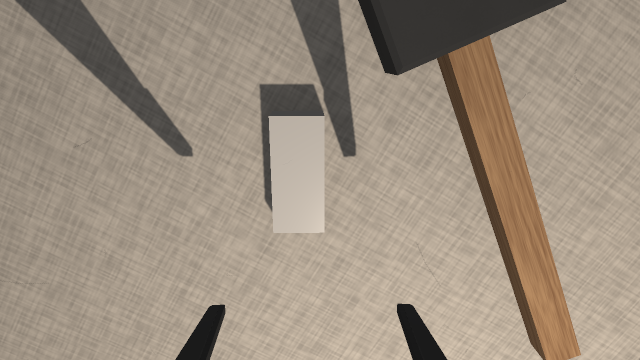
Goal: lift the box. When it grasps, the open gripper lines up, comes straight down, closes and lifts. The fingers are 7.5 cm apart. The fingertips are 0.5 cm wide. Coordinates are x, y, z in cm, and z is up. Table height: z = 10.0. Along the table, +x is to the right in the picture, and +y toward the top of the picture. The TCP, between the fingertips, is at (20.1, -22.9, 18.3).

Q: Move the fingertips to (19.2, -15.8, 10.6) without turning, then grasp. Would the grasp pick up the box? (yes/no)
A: yes
